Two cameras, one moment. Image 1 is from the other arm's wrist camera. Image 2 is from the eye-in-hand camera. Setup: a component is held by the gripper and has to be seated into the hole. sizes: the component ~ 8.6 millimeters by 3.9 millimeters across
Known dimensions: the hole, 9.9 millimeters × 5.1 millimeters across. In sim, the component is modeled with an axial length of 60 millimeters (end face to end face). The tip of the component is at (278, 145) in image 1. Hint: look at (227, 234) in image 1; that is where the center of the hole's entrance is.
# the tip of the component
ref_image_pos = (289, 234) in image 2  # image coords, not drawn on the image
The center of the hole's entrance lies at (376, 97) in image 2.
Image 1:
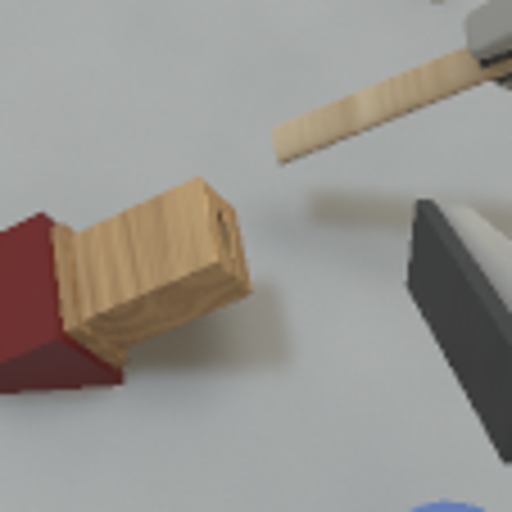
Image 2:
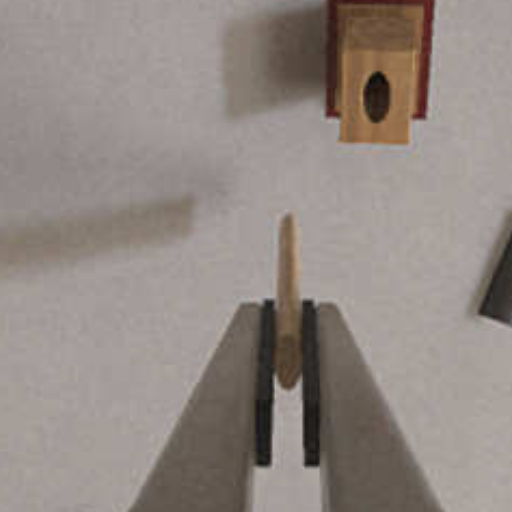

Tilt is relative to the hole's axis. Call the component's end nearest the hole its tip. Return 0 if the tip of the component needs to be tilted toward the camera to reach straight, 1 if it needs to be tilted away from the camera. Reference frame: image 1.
0
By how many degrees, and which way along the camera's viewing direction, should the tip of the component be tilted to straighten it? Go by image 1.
8.5° toward the camera
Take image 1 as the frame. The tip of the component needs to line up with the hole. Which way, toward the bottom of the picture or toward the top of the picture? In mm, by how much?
Down, 10.6 mm
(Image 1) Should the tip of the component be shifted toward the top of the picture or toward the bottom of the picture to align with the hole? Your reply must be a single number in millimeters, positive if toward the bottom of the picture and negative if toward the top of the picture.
10.6
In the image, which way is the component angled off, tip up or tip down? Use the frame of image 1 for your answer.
Tip up
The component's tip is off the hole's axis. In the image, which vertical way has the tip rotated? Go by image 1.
Up
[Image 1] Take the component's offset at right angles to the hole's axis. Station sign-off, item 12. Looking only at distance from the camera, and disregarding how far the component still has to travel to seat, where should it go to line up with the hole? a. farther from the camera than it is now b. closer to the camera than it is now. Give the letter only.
b
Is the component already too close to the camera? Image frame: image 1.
No
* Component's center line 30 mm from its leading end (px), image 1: (417, 88)
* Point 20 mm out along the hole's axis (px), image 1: (328, 188)
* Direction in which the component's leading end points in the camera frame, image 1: [-0.75, 0.32, 0.59]
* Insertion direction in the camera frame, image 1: [-0.80, 0.39, 0.46]
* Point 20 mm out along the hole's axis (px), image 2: (374, 132)
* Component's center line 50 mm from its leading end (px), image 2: (288, 334)
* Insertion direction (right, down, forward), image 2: [0.11, -0.49, 0.86]
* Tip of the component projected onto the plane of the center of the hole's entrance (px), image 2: (292, 219)
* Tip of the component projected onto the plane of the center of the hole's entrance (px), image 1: (244, 161)
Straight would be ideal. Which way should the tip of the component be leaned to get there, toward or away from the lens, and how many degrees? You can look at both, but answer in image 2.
Toward the lens, 7.8°
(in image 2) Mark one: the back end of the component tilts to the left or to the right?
right
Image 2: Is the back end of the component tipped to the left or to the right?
right
